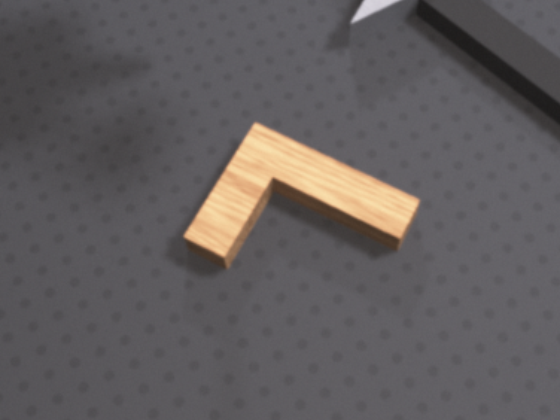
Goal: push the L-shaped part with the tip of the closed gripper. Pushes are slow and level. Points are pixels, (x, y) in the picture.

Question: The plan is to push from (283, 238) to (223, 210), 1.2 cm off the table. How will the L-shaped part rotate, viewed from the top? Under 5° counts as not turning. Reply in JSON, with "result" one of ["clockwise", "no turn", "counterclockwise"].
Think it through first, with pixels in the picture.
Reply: In the picture, it goes mostly left.
The center of mass is at (293, 195).
The push's line passes below the center of mass.
Pushing left, below the center of mass, turns it clockwise.
Answer: {"result": "clockwise"}
